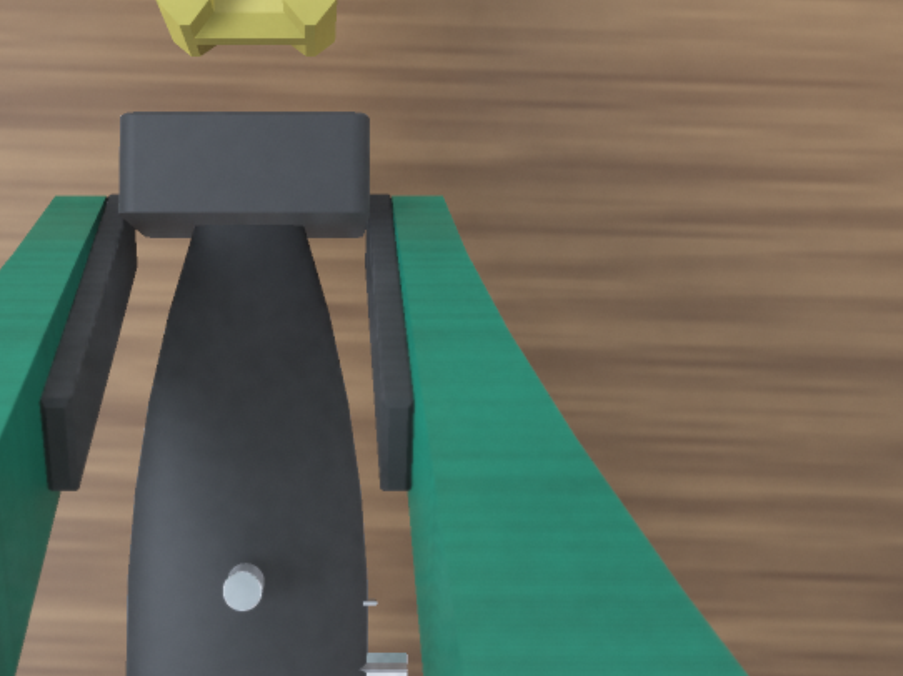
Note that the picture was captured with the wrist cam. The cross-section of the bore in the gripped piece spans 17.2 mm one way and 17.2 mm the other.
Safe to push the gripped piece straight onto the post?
Yes. It's lined up and straight, so push it straight on.
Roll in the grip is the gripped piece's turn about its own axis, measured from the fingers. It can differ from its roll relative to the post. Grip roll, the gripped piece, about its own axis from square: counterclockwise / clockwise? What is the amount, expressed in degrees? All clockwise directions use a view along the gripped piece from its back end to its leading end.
0°
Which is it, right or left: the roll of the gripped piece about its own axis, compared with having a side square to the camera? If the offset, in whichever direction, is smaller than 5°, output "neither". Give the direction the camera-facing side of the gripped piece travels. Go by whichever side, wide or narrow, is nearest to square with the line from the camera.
neither
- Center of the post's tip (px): (250, 41)
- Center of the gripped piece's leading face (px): (249, 133)
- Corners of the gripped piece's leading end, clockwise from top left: (117, 111), (370, 111), (362, 152), (147, 152)
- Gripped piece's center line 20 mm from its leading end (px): (248, 344)
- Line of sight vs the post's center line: 76°
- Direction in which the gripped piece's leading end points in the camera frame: [0.00, -0.99, 0.10]
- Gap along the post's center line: 9 mm
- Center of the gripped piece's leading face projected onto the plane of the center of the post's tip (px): (250, 41)
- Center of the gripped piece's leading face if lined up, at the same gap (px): (249, 133)
